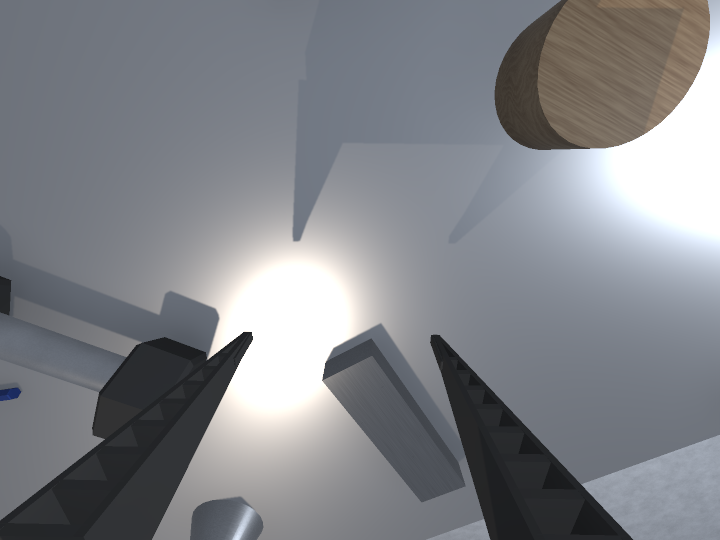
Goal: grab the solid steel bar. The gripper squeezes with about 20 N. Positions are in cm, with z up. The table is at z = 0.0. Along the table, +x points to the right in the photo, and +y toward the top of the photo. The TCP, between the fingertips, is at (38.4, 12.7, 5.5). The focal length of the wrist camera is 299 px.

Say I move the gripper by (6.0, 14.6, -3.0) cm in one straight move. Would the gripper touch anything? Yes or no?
Yes

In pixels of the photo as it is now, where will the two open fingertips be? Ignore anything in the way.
(371, 11) and (583, 13)

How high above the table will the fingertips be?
2.5 cm

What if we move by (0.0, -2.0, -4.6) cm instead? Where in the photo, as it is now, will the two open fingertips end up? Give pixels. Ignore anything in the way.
(279, 322) and (413, 324)

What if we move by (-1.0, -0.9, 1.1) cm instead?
(226, 363) and (412, 366)
